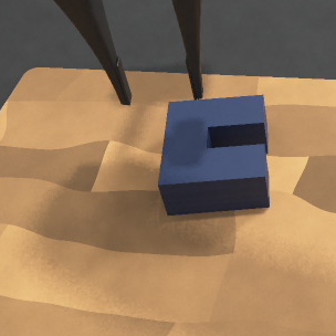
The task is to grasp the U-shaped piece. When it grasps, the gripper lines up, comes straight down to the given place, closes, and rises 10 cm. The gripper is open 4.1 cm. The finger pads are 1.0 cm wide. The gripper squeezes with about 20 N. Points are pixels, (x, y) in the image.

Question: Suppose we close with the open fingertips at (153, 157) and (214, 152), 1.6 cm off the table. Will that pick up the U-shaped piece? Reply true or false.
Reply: true
